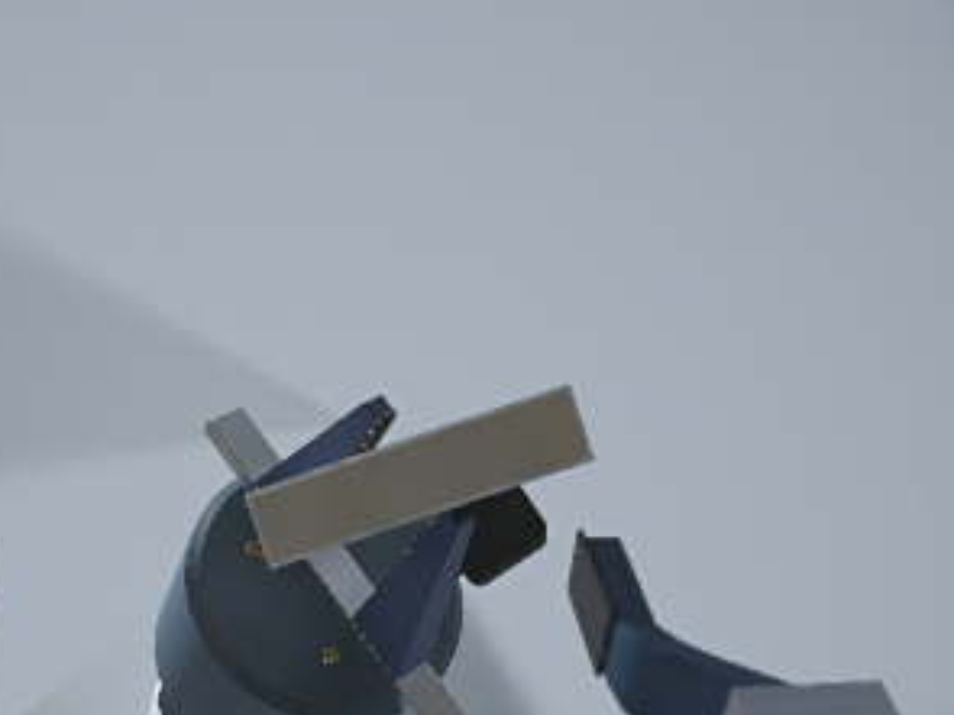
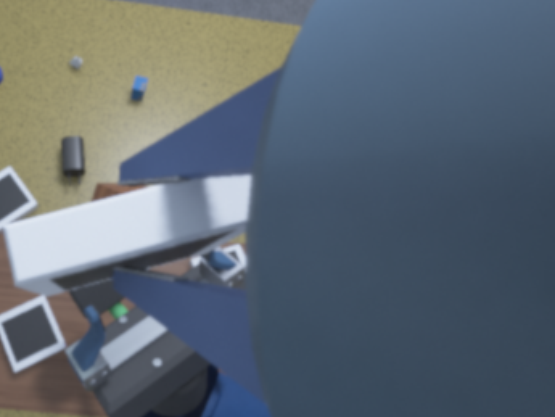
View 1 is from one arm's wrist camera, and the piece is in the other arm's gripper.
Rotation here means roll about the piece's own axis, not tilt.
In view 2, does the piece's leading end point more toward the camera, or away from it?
away
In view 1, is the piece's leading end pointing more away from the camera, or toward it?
toward
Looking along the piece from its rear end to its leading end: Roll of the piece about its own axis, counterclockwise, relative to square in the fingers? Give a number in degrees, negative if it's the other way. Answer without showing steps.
18
